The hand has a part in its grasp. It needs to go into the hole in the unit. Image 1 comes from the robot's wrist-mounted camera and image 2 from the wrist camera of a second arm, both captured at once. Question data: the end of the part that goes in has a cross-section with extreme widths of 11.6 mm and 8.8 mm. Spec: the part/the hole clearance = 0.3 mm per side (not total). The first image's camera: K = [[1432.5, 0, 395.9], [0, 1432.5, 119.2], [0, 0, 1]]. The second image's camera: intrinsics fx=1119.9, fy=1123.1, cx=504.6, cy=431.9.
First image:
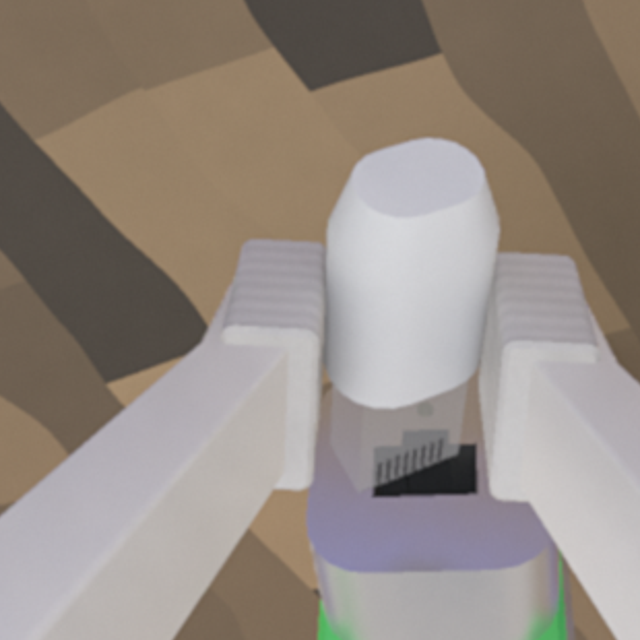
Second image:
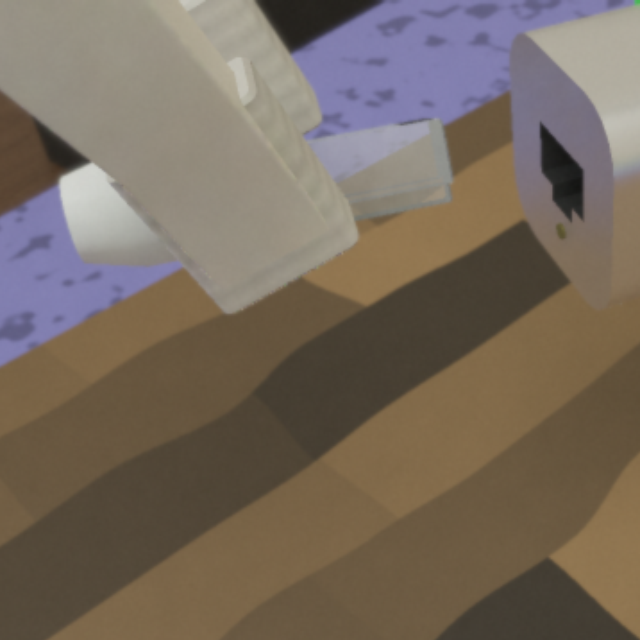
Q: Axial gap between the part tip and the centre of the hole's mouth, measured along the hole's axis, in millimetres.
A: 15.5 mm
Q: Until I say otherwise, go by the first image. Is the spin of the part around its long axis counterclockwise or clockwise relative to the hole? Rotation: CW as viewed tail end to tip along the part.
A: counterclockwise
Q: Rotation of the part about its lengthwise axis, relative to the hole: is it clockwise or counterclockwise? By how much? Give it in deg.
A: counterclockwise, 28°
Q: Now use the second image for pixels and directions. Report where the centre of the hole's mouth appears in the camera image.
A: [561, 171]
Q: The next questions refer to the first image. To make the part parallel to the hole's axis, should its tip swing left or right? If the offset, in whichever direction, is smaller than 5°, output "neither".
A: right
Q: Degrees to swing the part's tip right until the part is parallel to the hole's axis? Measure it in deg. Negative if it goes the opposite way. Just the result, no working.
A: 8
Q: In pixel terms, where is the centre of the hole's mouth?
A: [425, 470]
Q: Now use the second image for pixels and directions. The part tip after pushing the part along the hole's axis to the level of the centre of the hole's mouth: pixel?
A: [568, 114]
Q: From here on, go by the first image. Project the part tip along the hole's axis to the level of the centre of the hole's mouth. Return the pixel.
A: [405, 534]
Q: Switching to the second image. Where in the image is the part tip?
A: [440, 149]
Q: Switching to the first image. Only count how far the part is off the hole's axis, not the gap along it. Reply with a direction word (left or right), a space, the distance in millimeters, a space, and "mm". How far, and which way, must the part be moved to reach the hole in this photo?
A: right 3.1 mm
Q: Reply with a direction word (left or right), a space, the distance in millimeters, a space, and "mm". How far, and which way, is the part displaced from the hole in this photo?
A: left 3.1 mm
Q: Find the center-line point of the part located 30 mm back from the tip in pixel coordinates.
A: [411, 248]
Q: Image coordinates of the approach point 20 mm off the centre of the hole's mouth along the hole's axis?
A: [412, 357]
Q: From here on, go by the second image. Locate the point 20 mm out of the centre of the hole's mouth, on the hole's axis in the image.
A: [403, 215]
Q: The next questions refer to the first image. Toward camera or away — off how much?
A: 8.2 mm toward the camera.
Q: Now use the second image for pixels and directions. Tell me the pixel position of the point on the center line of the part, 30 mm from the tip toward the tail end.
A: [162, 202]
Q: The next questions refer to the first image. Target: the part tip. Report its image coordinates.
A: [394, 450]
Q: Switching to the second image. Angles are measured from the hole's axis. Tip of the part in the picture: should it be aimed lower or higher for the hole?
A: higher
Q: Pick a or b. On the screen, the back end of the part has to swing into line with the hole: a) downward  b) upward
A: a
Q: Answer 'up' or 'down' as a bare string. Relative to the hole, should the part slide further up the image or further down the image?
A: down
